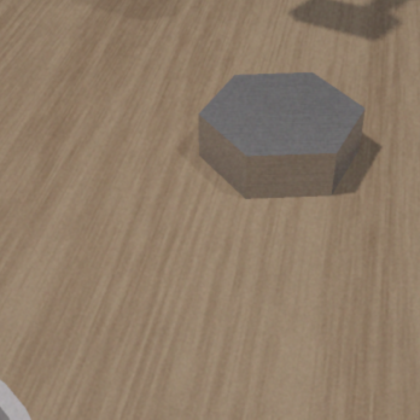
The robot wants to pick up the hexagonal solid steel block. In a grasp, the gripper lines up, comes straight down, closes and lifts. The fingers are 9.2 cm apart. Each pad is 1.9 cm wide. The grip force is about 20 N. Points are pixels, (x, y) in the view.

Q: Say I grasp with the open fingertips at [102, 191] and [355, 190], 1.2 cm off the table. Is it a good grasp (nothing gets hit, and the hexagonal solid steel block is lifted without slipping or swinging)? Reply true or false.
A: false
